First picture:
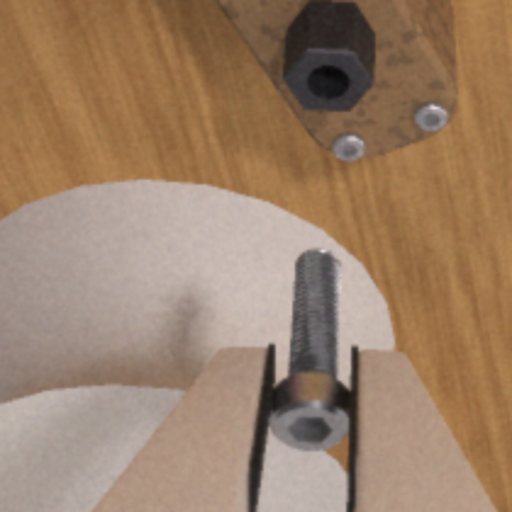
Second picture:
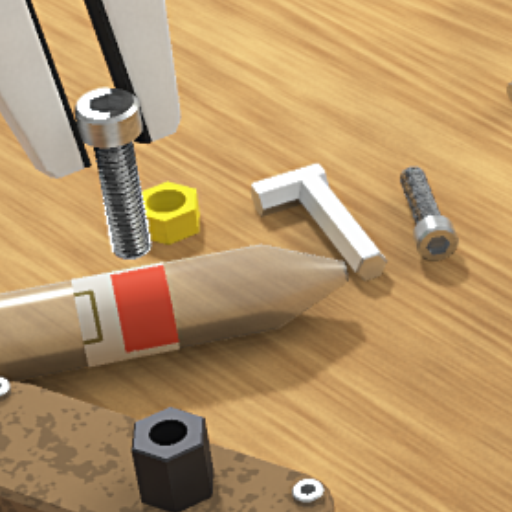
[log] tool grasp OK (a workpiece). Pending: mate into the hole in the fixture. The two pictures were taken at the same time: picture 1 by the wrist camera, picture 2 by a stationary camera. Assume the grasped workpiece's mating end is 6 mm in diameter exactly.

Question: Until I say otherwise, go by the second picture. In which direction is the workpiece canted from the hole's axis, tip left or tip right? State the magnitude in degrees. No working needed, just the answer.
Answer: 0.0°
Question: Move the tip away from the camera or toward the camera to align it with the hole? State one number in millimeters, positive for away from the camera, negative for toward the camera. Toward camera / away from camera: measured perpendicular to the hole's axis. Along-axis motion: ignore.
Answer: -1
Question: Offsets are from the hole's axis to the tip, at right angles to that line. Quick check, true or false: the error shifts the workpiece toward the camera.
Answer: False
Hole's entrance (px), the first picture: (328, 82)
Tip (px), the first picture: (318, 263)
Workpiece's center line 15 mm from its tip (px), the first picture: (313, 353)
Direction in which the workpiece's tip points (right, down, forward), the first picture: [0.01, -0.65, 0.76]
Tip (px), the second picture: (132, 249)
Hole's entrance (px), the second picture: (168, 432)
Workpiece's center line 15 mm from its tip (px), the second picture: (117, 168)
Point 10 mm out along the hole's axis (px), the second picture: (159, 387)
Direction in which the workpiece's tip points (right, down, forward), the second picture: [0.00, 0.78, 0.63]
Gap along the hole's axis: 38 mm
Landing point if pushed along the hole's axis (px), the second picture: (165, 429)
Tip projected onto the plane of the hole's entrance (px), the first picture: (327, 78)
